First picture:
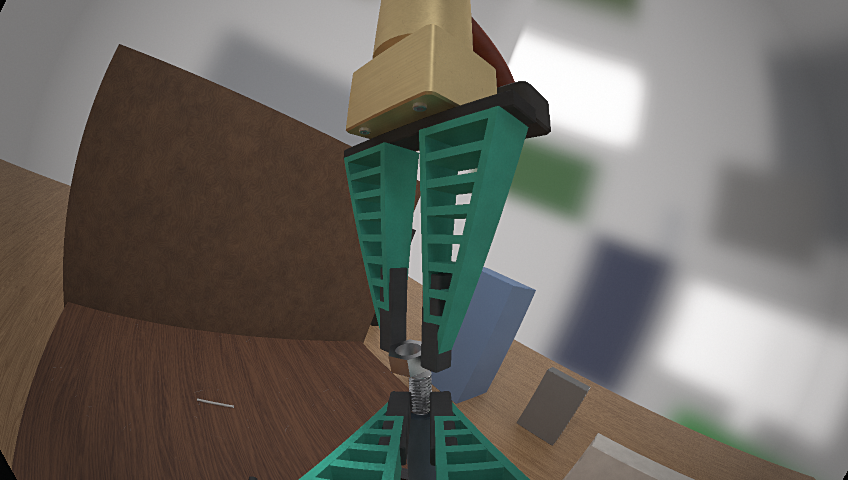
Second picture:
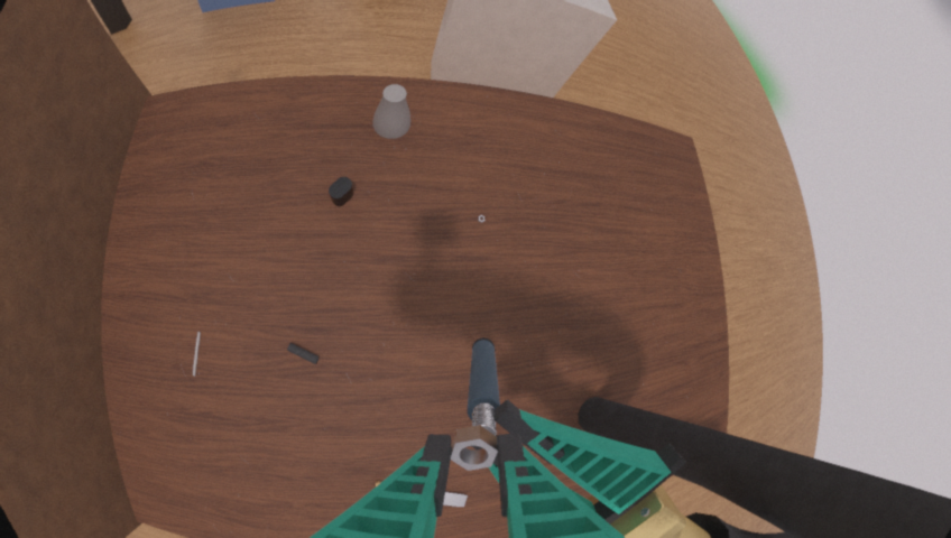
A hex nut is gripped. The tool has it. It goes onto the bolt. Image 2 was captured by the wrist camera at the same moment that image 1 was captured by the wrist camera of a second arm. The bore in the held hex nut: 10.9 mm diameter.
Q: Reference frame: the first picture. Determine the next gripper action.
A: Swing the hex nut's tail end 6 deg right and 5 deg farther from the camera, pivoting on its leading end. Move the hex nut 3.6 mm right and 2.0 mm closer to the camera. Then push it straight on.
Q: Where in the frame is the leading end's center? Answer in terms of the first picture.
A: [411, 366]
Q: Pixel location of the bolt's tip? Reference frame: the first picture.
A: [419, 372]
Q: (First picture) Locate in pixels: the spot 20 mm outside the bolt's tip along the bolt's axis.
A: [418, 329]
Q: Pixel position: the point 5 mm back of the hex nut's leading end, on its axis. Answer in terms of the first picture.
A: [409, 356]
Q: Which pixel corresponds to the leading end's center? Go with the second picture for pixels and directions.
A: [474, 440]
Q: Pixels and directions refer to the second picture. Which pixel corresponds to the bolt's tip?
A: [483, 434]
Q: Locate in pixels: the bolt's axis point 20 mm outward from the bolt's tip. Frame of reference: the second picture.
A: [484, 465]
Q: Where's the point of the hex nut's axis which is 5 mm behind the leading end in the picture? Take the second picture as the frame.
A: [473, 449]
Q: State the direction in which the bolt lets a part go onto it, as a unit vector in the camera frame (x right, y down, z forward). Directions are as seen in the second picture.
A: [0.00, -0.07, 1.00]
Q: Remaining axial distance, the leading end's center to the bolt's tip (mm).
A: 2.4 mm
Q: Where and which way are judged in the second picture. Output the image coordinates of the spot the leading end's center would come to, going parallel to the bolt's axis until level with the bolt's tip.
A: [474, 437]
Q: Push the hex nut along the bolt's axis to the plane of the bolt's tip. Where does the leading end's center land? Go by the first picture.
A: [411, 370]
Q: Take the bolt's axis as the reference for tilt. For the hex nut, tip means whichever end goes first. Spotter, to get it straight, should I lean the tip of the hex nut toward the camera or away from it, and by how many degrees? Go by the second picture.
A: Away from the camera, 8°
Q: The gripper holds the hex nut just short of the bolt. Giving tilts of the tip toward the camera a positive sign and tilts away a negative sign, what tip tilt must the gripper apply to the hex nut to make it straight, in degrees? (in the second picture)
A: -8°
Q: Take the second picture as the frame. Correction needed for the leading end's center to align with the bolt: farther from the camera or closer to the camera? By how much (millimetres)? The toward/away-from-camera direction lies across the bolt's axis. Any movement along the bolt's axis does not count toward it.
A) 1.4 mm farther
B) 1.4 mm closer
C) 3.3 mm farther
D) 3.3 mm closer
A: B
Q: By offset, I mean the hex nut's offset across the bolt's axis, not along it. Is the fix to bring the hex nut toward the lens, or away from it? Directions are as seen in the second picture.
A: Toward the lens, 1.4 mm.
